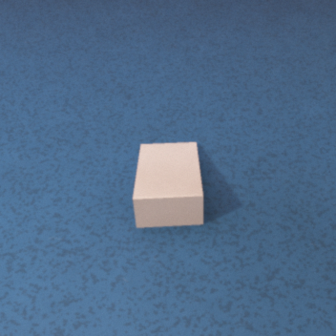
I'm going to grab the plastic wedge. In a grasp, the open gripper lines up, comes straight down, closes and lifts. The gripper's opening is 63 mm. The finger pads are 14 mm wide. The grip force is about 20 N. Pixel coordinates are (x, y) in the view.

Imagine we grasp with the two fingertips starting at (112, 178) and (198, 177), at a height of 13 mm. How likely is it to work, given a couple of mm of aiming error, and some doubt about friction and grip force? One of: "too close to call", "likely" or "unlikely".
too close to call
